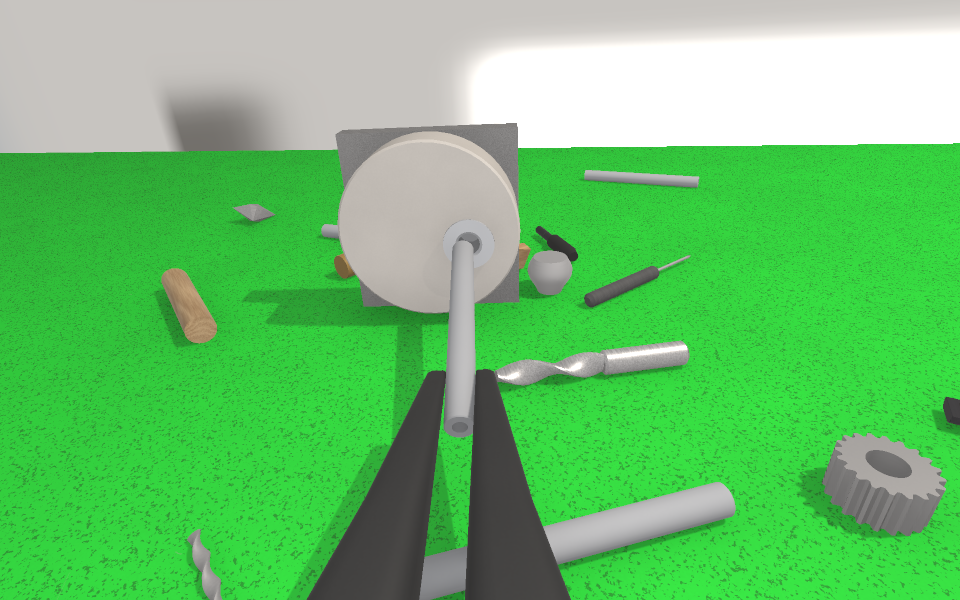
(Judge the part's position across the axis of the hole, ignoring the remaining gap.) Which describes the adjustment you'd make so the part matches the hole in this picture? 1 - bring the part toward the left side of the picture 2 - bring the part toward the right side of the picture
2
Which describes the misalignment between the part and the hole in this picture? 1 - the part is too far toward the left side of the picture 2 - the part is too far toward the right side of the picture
1
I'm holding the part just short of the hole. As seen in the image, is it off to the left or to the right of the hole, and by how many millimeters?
To the left, 2.7 mm
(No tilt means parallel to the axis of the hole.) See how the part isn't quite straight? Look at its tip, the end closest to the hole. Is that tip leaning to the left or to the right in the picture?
Left
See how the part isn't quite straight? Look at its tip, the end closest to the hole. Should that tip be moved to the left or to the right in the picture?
Right
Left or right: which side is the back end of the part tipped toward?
Right
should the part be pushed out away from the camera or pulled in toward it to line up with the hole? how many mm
pulled in toward the camera, 2.2 mm
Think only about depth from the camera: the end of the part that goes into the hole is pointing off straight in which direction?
Toward the camera
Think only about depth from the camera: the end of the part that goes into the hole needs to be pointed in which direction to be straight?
Away from the camera
